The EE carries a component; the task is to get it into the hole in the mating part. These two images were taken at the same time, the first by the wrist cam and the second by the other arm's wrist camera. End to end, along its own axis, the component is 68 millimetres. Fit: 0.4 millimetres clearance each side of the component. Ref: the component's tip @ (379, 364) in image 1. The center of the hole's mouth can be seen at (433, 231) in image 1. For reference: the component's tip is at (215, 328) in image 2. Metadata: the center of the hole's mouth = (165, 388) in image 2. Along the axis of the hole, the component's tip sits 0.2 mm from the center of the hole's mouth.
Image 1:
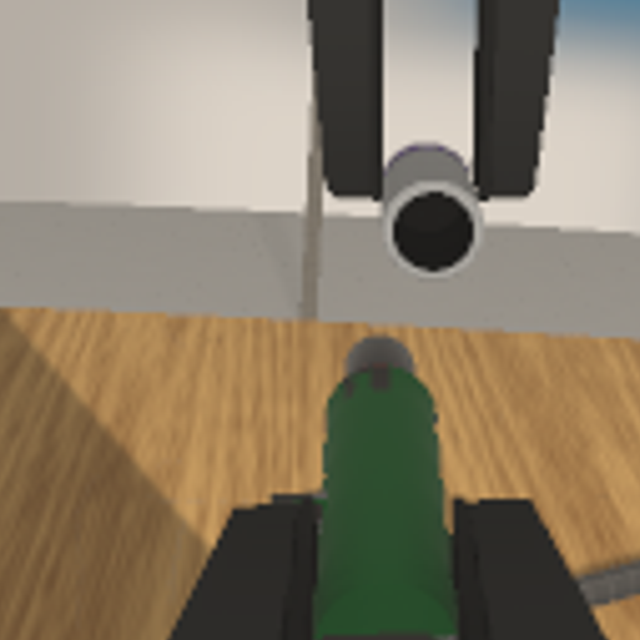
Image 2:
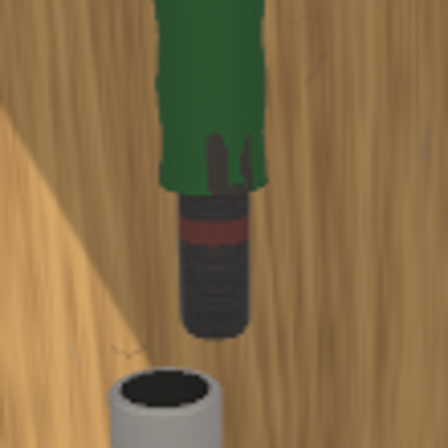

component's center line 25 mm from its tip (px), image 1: (381, 443)
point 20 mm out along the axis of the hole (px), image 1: (441, 280)
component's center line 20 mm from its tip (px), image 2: (213, 162)
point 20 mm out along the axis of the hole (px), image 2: (159, 205)
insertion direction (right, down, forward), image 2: [0.04, 0.89, 0.45]
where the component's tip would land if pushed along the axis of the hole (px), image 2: (215, 329)
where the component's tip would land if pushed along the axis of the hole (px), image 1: (379, 364)
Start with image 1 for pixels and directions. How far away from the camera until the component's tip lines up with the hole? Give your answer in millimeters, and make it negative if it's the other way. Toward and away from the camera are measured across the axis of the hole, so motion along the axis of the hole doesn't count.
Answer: -15.6
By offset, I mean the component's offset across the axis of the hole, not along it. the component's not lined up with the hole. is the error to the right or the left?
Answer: to the left
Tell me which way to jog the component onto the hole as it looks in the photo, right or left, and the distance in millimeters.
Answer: Right, 7.6 millimeters
